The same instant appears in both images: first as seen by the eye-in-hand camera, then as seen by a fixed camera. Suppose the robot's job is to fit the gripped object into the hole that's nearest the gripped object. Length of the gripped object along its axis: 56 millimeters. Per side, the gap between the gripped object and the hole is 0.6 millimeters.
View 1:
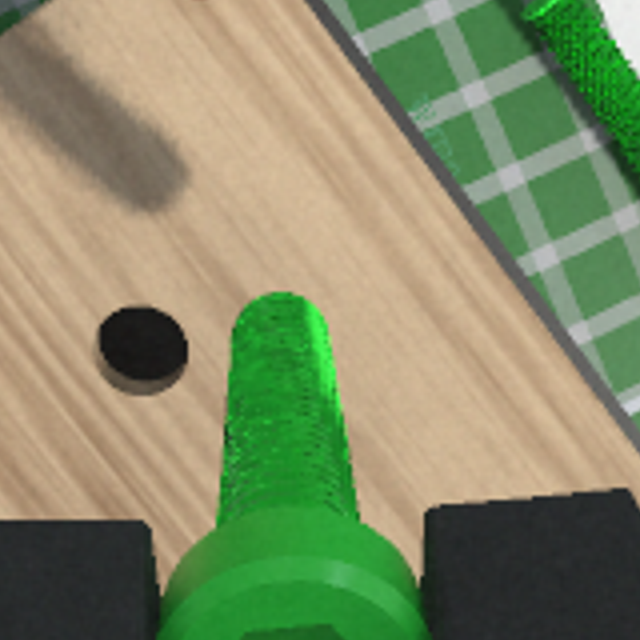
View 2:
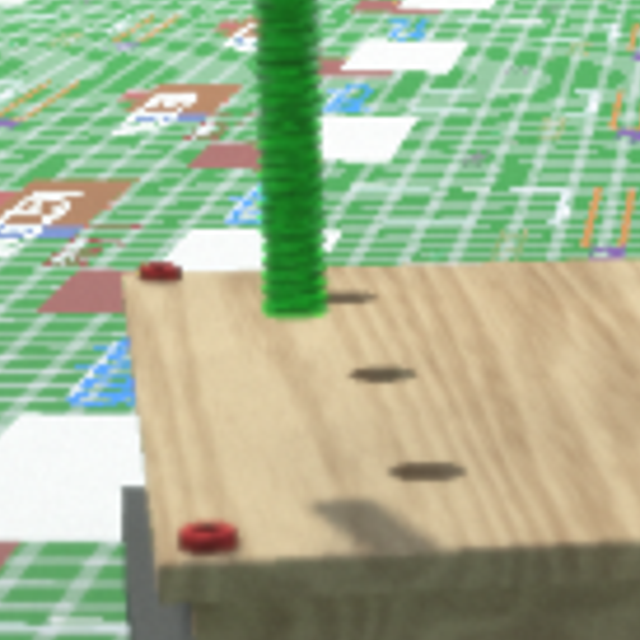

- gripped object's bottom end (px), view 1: (280, 336)
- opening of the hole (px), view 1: (140, 351)
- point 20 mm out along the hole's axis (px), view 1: (119, 422)
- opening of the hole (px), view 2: (427, 471)
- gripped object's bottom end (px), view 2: (295, 313)
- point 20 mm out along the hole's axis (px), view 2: (425, 304)
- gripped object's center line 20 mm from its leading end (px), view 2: (290, 140)
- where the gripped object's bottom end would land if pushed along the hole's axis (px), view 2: (299, 473)
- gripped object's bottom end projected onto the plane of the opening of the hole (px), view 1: (277, 278)
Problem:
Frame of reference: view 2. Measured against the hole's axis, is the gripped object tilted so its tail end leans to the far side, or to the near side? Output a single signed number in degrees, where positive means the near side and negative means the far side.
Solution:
0
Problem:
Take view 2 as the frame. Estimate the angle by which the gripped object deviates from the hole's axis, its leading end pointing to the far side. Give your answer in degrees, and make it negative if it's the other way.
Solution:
0
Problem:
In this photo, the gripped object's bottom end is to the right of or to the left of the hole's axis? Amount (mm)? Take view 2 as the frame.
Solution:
15 mm left
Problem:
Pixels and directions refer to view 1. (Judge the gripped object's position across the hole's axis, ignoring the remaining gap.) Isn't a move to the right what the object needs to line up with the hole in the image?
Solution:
No
